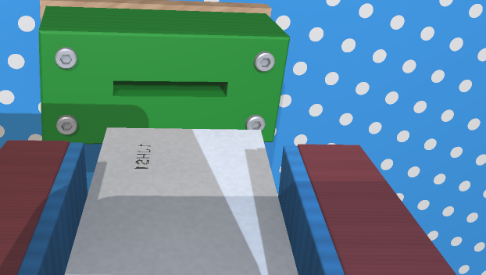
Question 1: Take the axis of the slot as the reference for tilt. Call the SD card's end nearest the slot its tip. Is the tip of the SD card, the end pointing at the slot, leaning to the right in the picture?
Yes
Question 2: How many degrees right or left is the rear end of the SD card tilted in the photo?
9° left.
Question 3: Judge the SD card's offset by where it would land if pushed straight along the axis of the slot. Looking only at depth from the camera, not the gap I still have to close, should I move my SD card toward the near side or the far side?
Toward the far side.
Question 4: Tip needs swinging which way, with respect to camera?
Toward the camera.
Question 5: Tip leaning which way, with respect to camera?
Away from the camera.
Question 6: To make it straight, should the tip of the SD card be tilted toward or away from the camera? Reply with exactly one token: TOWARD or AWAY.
TOWARD
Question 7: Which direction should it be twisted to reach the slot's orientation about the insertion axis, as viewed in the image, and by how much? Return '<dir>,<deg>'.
clockwise,4
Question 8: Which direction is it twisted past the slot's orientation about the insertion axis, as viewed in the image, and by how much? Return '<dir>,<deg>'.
counterclockwise,4
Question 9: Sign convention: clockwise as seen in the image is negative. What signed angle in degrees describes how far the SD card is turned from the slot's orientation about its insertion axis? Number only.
4
